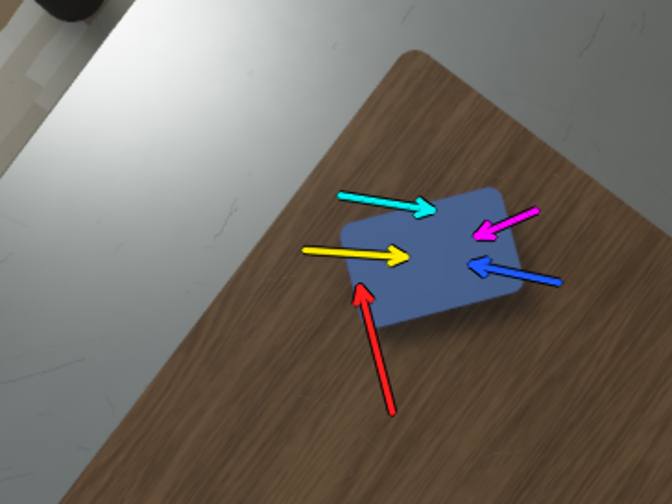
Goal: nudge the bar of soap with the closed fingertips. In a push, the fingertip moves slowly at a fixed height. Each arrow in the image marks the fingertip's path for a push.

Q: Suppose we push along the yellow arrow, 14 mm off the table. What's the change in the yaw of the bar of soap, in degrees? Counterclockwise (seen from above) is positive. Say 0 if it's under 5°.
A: 0
